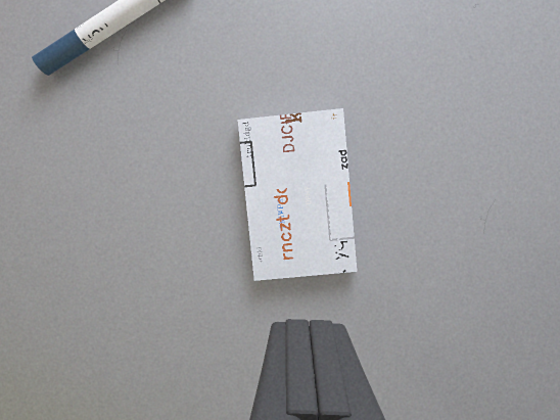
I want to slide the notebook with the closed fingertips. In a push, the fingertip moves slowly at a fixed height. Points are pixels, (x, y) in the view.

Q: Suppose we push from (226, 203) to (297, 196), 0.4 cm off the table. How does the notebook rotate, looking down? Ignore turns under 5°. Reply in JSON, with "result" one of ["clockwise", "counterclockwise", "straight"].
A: {"result": "straight"}
